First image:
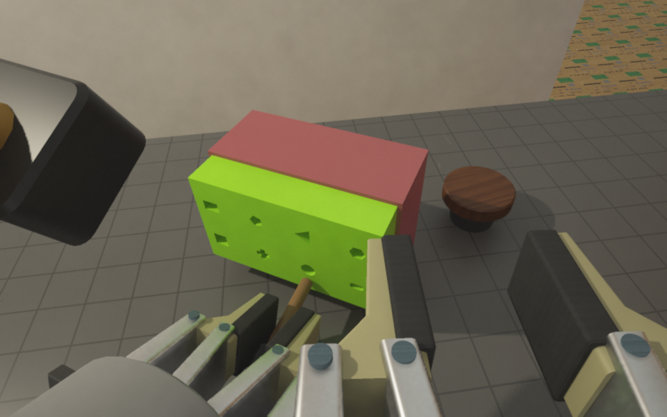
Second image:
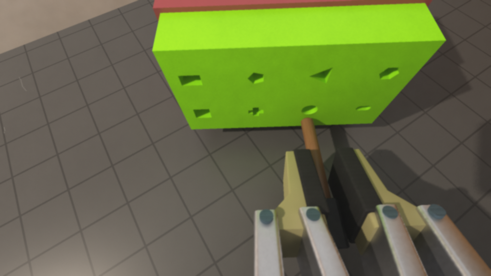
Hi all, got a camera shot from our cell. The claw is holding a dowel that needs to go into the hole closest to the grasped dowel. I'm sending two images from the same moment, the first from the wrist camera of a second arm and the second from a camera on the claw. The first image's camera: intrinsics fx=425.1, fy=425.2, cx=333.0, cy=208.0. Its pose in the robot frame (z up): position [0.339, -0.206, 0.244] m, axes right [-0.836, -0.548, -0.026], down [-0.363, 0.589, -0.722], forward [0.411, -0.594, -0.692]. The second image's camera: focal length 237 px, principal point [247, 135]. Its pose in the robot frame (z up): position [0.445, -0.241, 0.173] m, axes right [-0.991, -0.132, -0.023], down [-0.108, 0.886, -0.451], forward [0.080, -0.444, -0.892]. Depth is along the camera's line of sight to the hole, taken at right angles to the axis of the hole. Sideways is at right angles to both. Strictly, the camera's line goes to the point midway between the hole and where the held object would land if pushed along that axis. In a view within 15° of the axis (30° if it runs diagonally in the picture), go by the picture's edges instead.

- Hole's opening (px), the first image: [308, 270]
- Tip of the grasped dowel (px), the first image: [307, 280]
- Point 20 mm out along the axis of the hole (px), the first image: [289, 301]
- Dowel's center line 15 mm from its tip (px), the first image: [295, 304]
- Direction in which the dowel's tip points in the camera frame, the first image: [0.36, -0.65, 0.67]
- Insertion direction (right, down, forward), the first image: [0.41, -0.64, 0.65]
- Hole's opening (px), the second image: [309, 110]
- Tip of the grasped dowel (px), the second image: [306, 119]
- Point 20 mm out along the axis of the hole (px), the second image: [315, 147]
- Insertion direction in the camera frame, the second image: [-0.03, -0.89, 0.45]
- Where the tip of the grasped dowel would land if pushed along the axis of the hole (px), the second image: [306, 117]
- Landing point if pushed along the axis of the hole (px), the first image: [308, 279]

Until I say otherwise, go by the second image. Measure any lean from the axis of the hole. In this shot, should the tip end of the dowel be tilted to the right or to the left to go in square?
It should be tilted to the right.

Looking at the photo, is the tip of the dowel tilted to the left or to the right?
To the left.

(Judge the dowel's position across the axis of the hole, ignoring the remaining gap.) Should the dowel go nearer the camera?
Yes

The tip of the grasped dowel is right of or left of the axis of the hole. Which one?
Left

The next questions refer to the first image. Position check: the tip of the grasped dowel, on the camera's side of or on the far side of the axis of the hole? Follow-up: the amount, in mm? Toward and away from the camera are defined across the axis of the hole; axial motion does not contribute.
7 mm to the far side

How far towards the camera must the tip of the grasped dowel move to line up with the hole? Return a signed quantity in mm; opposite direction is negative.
7
